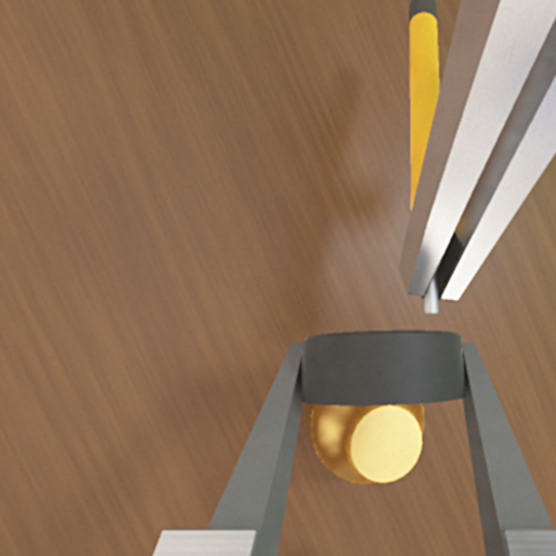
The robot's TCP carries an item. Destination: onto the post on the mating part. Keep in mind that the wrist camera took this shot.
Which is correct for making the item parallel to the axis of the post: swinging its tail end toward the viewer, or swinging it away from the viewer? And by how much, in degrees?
6° toward
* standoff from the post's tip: 9 mm
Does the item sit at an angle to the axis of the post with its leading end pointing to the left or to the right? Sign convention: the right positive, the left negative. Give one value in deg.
-2
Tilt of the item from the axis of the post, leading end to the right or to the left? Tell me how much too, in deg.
2° left
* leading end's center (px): [382, 336]
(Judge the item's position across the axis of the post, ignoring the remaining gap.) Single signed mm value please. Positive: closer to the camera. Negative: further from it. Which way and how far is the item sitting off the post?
12
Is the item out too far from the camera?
No
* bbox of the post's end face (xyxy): [422, 312, 438, 316]
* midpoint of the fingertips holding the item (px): [383, 352]
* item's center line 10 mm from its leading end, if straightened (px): [381, 372]
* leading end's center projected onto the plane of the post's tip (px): [382, 305]
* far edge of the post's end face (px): [429, 316]
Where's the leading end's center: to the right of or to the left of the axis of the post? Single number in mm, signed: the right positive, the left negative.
-15
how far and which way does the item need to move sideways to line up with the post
15 mm right
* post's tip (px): [430, 314]
